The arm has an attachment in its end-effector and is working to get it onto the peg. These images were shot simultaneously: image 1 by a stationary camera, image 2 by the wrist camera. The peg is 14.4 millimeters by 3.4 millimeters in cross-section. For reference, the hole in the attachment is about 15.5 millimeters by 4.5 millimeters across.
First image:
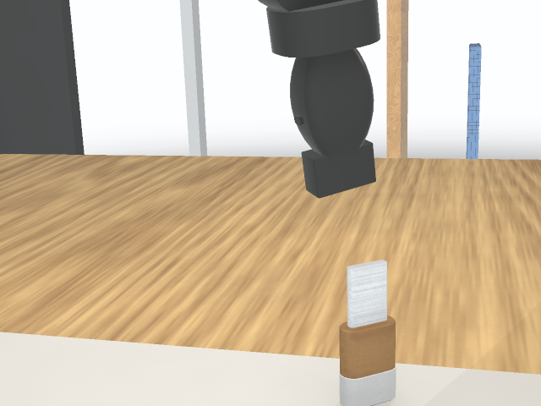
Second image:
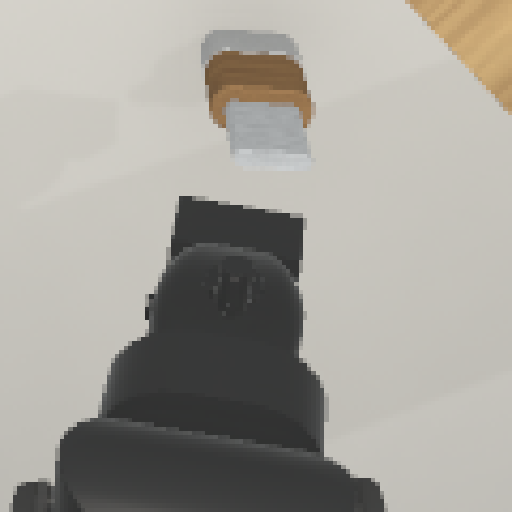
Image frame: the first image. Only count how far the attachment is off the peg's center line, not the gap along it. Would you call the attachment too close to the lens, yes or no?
Yes
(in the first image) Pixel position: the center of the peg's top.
(367, 264)
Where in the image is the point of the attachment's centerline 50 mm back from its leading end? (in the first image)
(323, 22)
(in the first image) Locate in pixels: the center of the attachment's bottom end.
(341, 186)
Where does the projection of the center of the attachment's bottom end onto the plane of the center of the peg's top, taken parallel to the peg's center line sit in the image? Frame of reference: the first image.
(342, 268)
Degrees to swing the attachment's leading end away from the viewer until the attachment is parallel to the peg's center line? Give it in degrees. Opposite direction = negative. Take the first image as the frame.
-9
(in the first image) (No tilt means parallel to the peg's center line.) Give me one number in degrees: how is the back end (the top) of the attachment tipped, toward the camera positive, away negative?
+9°
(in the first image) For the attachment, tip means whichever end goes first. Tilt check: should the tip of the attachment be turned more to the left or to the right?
left
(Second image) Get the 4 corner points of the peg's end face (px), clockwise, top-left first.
(234, 149), (313, 154), (310, 172), (232, 166)
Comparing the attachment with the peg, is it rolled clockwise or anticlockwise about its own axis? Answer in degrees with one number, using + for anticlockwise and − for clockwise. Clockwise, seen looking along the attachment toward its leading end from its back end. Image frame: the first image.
-2
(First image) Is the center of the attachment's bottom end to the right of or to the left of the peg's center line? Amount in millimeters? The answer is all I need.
Left, 7.9 mm
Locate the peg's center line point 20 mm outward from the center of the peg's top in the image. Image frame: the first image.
(366, 203)
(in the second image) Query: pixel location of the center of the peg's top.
(273, 160)
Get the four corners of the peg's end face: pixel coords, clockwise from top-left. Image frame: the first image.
(345, 266), (383, 259), (388, 262), (350, 269)
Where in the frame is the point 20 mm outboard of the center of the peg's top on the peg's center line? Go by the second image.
(285, 217)
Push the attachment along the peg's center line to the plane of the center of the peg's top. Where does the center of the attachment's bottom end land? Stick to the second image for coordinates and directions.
(225, 152)
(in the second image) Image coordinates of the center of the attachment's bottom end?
(238, 228)
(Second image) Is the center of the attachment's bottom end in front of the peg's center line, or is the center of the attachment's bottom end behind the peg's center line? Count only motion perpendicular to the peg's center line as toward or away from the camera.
In front
